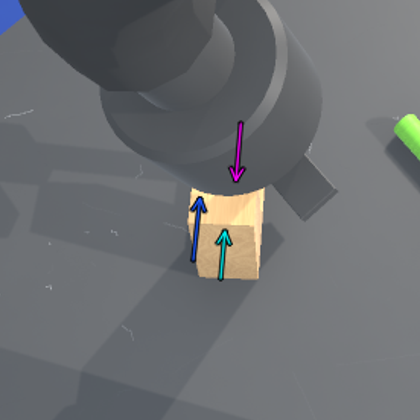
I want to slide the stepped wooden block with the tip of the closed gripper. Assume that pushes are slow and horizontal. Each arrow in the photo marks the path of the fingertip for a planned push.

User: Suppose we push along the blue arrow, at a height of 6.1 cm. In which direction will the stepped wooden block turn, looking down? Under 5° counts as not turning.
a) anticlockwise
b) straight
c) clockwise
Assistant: c
